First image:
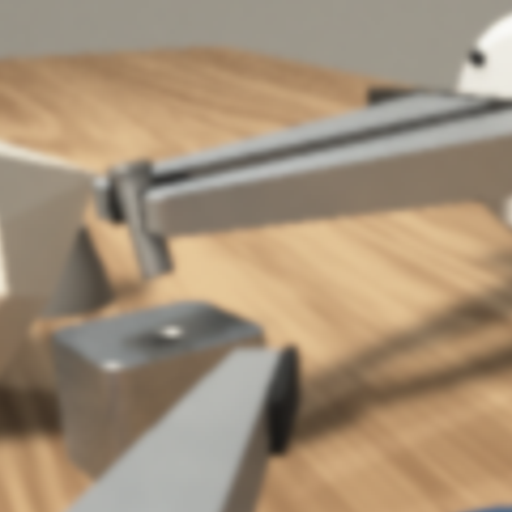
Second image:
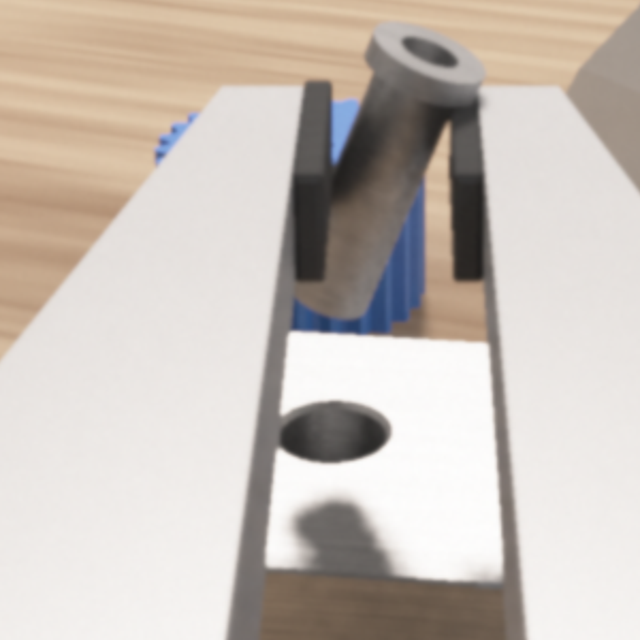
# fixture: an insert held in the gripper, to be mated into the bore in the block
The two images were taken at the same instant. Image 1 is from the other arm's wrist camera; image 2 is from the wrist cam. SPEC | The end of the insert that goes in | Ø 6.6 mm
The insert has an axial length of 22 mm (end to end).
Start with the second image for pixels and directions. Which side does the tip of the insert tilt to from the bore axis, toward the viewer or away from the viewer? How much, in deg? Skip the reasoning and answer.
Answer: 3° away
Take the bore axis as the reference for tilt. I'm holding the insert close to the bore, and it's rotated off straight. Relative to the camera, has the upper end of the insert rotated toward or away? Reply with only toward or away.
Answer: toward
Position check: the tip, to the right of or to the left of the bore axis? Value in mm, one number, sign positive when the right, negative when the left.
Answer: 0
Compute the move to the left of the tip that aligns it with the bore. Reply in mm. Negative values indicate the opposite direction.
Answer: 0
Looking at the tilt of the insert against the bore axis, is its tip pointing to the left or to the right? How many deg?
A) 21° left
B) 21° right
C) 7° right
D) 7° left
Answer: A
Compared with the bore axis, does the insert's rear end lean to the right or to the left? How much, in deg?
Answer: 21° right
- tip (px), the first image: (159, 275)
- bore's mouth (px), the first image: (162, 337)
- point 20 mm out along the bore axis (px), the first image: (152, 237)
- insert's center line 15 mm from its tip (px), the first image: (137, 199)
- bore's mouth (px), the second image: (332, 431)
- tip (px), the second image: (326, 293)
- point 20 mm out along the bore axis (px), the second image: (329, 203)
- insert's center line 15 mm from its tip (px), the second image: (397, 129)
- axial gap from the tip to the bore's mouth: 13 mm
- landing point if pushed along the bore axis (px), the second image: (329, 434)
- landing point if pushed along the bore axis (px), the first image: (165, 337)
